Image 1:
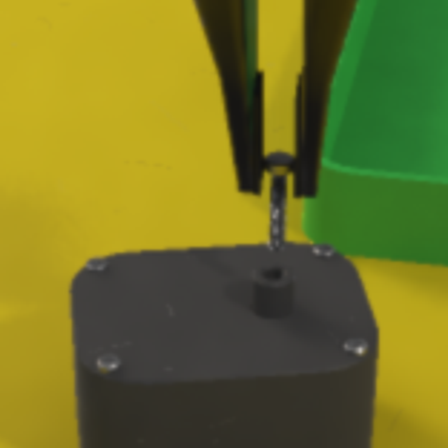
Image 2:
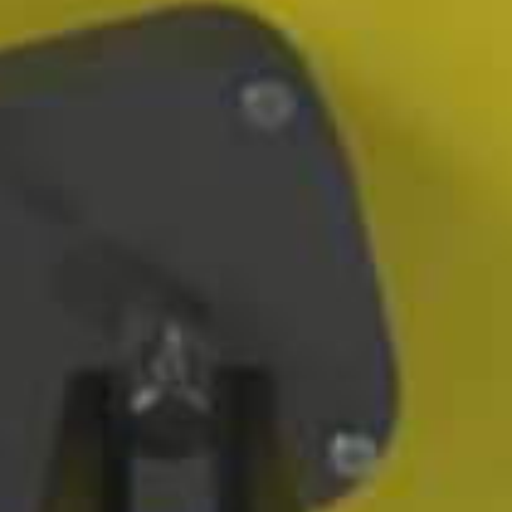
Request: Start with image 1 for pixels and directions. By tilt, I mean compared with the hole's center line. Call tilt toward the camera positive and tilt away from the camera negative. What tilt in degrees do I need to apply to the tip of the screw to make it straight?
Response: -2.9°

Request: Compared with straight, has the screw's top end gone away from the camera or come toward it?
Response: Away

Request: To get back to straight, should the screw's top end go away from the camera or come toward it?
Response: Toward

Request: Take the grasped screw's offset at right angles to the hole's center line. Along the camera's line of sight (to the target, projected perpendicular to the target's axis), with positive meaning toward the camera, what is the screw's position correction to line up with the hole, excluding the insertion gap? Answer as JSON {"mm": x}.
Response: {"mm": 2.8}

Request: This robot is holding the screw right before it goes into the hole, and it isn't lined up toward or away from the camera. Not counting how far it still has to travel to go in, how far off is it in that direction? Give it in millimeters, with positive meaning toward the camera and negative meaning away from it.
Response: -2.8 mm
